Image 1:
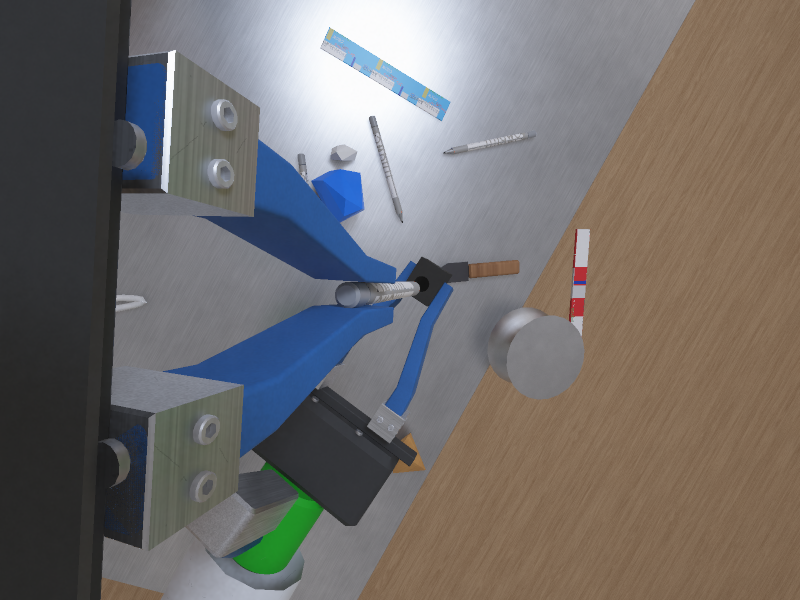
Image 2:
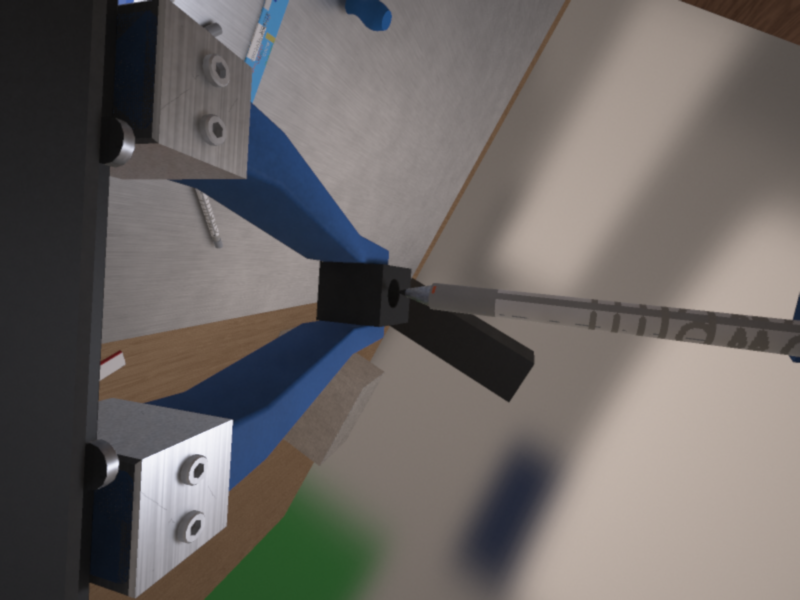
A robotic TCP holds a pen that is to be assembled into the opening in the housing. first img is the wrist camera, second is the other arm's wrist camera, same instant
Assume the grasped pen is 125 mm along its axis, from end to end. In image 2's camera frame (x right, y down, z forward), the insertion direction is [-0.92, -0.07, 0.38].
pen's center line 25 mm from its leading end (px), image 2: [476, 300]
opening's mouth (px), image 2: [394, 293]
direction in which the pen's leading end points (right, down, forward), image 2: [-0.92, -0.11, 0.38]
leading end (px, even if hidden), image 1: [416, 288]
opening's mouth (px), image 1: [421, 284]
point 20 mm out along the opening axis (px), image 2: [453, 297]
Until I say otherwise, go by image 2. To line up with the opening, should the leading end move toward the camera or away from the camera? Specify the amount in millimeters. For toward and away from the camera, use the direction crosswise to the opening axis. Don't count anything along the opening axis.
away, 3.4 mm
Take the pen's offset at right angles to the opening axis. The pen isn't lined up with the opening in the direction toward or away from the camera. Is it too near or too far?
Too near
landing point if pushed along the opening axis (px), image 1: [417, 288]
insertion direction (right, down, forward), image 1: [0.22, -0.01, 0.97]
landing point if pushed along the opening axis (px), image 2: [389, 291]
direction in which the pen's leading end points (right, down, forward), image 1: [0.19, -0.03, 0.98]
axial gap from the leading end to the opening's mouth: 2.9 mm
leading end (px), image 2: [398, 291]
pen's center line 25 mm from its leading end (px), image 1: [408, 289]
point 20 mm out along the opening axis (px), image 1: [414, 283]
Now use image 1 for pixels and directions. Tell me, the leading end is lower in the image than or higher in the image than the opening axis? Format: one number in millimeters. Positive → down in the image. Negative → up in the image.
+2.5
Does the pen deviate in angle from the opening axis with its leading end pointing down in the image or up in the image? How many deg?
up, 1.3°
